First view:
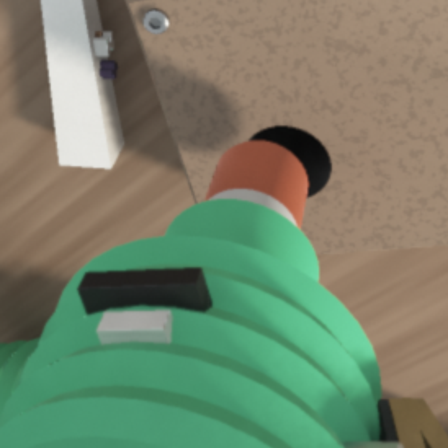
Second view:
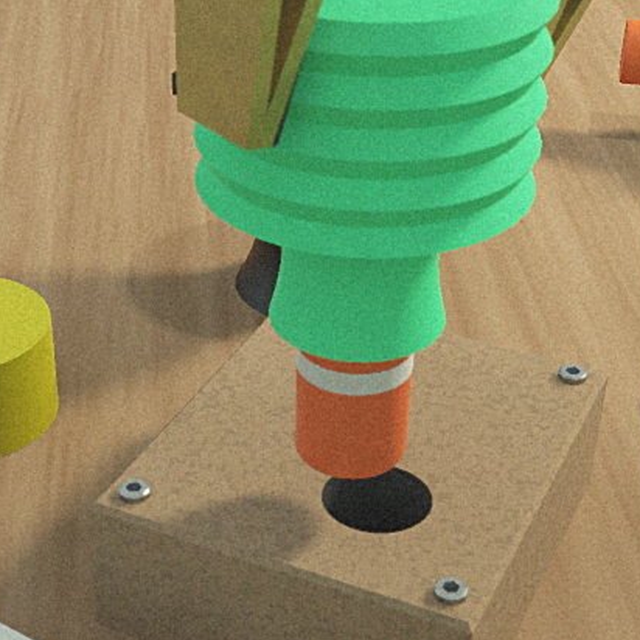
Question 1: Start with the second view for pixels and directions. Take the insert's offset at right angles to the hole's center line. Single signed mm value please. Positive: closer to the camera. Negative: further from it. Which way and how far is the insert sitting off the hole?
0.7

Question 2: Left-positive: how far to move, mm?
-4.8 mm
